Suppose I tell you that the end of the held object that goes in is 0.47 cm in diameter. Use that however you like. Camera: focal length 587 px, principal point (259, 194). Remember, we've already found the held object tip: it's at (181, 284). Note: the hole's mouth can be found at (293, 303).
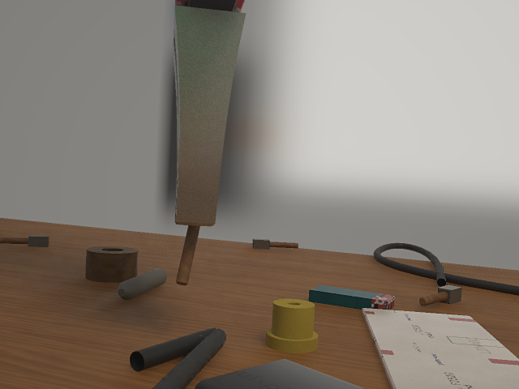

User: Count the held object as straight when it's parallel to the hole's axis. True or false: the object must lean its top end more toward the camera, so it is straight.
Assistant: True
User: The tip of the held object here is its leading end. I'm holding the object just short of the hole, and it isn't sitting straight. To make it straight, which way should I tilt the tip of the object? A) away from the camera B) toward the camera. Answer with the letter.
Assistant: A
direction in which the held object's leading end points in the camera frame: [-0.18, 0.94, -0.30]
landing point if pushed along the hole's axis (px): (180, 300)
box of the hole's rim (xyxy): [287, 301, 300, 304]
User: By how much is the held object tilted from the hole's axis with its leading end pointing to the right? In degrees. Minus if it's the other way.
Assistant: -7
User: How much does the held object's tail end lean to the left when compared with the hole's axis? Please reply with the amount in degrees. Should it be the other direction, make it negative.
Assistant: -7
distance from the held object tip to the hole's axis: 43.7 mm
